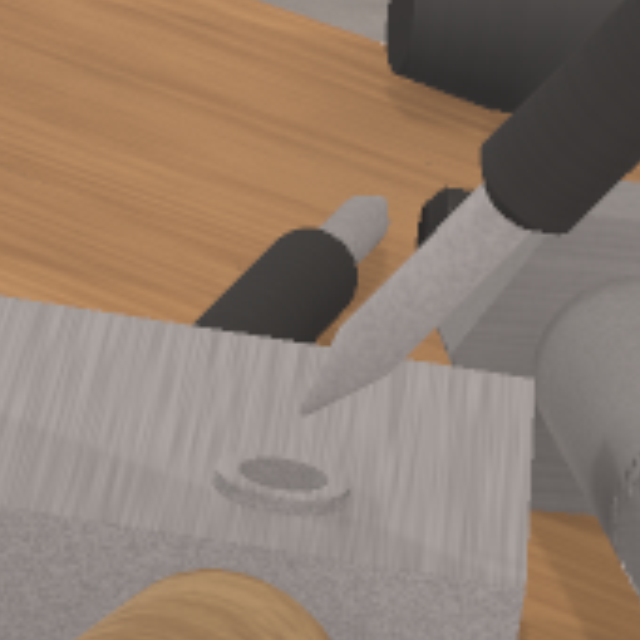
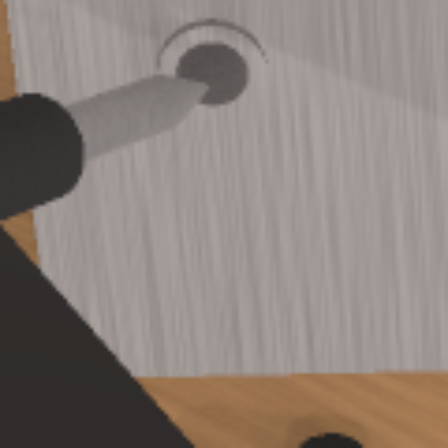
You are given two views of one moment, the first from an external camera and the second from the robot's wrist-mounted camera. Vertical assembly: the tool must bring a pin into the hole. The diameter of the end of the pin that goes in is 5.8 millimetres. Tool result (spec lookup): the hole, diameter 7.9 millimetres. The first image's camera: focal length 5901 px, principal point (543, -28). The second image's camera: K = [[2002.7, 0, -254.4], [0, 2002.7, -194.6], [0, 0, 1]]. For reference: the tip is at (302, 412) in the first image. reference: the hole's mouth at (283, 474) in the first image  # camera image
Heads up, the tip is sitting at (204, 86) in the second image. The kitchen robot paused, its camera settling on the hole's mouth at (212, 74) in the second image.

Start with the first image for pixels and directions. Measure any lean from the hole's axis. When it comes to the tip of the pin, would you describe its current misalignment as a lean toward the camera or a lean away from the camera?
Away
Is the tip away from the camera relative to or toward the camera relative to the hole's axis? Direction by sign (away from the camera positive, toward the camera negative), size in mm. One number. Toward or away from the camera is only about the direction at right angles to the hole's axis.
-2
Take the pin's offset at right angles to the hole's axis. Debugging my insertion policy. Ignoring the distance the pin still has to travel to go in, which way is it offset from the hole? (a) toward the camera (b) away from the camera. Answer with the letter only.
a
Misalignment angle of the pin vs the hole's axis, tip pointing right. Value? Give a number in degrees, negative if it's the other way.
-30
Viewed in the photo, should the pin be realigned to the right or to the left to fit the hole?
Left
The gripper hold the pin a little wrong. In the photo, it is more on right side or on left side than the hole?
Right side
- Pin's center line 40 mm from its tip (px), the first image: (591, 122)
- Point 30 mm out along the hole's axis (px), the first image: (335, 148)
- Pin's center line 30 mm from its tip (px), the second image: (47, 143)
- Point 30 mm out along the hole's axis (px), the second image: (222, 219)
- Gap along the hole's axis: 7 mm
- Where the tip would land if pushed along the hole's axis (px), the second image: (203, 58)
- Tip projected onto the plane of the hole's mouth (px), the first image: (291, 483)
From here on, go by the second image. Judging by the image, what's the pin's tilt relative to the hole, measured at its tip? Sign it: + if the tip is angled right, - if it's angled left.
30°
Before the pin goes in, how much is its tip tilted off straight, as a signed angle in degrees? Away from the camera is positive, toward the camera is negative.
+17°
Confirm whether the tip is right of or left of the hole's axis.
Left
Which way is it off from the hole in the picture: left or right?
Left
